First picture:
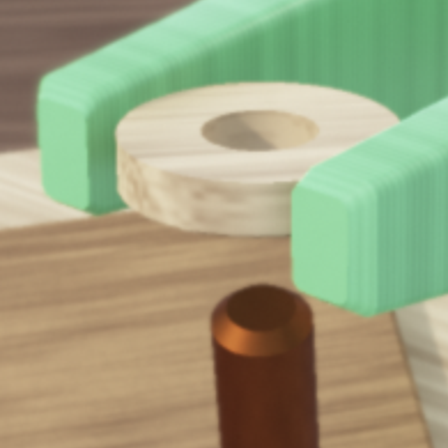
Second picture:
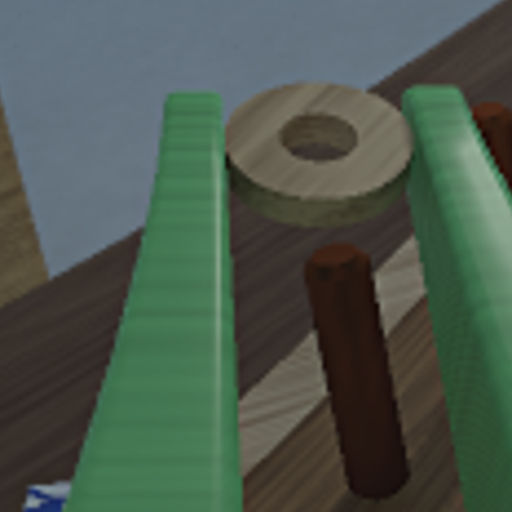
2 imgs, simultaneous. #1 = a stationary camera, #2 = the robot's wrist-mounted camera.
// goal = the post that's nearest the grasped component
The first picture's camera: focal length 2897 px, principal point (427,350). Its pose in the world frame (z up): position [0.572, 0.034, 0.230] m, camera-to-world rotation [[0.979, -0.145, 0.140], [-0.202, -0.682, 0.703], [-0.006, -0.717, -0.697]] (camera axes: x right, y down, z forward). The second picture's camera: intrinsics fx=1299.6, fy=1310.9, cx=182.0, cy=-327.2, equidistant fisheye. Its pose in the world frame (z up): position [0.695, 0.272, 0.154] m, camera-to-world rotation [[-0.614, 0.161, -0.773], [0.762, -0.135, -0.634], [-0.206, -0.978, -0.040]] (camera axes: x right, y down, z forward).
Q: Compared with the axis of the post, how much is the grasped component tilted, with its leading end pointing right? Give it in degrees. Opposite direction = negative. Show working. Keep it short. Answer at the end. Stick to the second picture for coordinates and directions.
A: Leading end at (316,167)
10 mm back along its center line: (321,94)
If it were straight, that would be at (299,84)
The difference has a component of 19.2 px right
At about 9.45 px/mm, that's 19.2 / 9.45 = 2.0 mm
Its rear end leans asin(2.0 / 10) = 12° that way, so its leading end points left
Answer: -12
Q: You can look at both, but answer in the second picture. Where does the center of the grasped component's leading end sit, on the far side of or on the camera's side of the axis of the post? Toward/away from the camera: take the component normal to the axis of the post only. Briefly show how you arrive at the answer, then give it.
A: The second picture: leading end at (316,167), post at (334,254)
The first picture: leading end at (260,185), post at (261,307)
Let g be the gap along the axis, d the offset away from the second picture's camera, and s the offset to the right in the second picture
s ≈ 0.0 mm
In the second picture it looks 9.8 mm out along the axis: 0.88 g + 0.48 d = 9.8
In the first picture it looks 8.8 mm out along the axis: 0.73 g - 0.48 d + 0.49 s = 8.8
Solving: g = 11.6 mm, d = -0.8 mm
Answer: Camera's side
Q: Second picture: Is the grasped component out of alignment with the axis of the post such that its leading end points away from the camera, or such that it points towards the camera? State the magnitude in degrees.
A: 16° away
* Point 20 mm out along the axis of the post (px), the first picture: (247,99)
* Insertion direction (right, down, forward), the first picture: [0.01, 0.72, 0.70]
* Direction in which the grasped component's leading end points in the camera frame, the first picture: [-0.01, 0.91, 0.42]
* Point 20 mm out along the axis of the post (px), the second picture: (302,95)
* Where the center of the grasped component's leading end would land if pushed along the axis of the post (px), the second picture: (334,257)
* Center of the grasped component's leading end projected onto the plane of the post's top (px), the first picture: (267,302)
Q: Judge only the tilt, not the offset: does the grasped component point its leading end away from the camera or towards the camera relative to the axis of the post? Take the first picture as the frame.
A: Towards
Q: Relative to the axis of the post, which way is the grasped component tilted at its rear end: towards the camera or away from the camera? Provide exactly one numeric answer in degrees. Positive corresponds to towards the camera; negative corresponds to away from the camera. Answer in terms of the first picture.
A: -19
